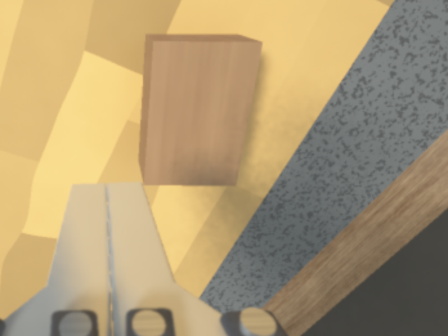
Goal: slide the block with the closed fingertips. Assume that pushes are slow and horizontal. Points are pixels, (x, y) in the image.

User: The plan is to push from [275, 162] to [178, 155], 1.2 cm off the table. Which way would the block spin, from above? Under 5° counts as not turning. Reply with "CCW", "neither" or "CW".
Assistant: CW
